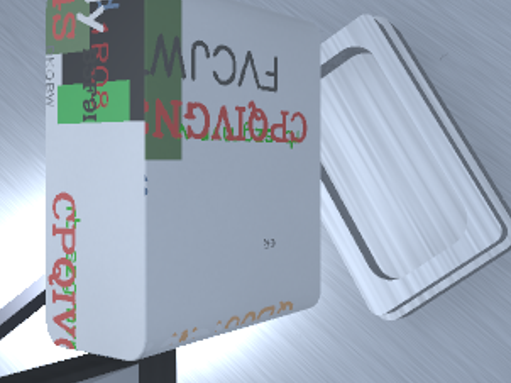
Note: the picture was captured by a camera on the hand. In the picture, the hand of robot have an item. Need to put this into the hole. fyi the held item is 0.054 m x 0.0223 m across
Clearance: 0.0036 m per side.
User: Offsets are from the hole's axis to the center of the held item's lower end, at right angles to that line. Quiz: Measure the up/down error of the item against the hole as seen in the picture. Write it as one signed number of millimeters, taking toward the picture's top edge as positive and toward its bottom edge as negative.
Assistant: -6.8 mm

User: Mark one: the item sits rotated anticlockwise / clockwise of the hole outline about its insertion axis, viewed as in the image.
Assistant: clockwise

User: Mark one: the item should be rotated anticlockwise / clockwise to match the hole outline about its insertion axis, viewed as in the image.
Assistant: anticlockwise

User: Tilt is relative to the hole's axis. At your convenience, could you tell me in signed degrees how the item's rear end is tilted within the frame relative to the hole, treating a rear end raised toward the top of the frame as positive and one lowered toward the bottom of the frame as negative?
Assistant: -10°

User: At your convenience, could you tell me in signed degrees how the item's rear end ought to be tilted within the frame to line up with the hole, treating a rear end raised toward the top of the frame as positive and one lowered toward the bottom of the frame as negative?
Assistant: +10°

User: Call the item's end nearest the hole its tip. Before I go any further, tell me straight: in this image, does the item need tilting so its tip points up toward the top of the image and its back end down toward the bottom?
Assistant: No

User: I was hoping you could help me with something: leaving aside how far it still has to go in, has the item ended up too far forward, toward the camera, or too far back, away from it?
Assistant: forward

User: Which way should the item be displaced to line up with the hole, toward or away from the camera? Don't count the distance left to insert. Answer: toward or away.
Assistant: away

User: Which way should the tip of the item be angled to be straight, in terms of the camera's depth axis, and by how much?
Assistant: Away from the camera, 10°
